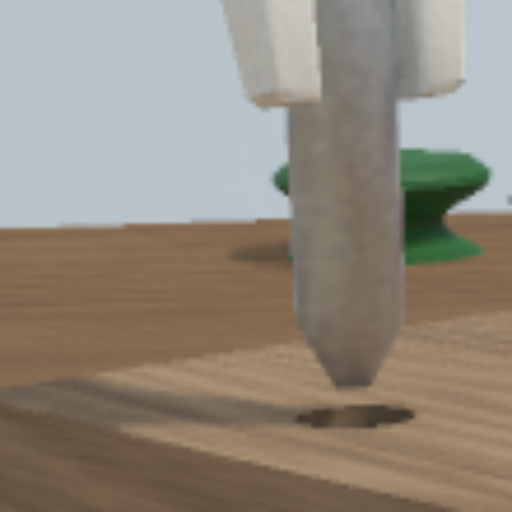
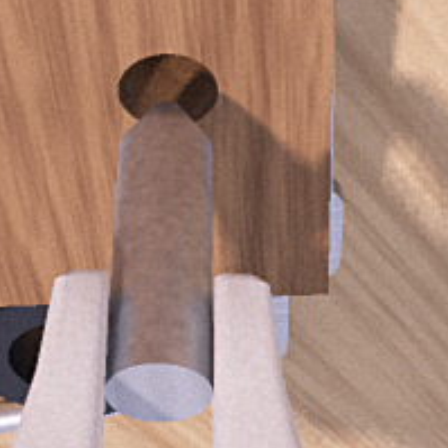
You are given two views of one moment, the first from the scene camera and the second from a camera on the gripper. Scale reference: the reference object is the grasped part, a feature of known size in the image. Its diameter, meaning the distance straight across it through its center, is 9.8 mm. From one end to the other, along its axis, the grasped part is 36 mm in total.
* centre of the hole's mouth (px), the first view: (355, 416)
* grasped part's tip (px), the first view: (353, 386)
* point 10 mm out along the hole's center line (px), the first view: (351, 306)
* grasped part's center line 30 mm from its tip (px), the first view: (339, 50)
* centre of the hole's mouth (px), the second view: (167, 91)
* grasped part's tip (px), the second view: (166, 111)
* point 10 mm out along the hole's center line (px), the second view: (166, 158)
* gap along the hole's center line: 2.7 mm
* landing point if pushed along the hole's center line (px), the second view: (167, 94)
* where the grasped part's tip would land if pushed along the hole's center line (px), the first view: (354, 416)
